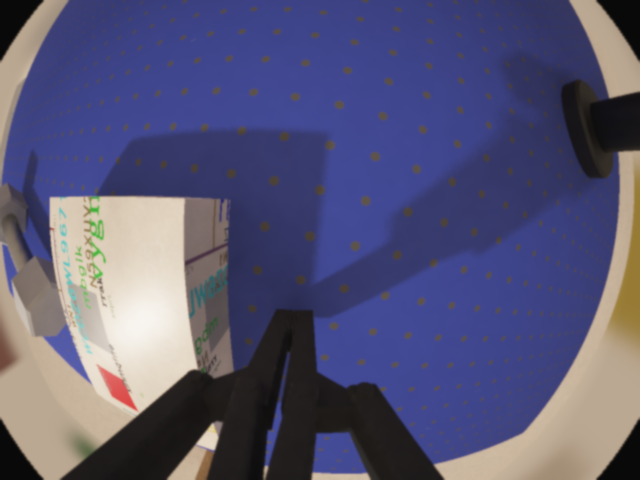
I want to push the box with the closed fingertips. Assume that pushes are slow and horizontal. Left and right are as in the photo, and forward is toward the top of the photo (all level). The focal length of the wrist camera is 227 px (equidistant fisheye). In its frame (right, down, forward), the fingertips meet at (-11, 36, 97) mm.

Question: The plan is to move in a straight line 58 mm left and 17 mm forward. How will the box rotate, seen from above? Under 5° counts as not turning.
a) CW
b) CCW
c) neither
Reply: b
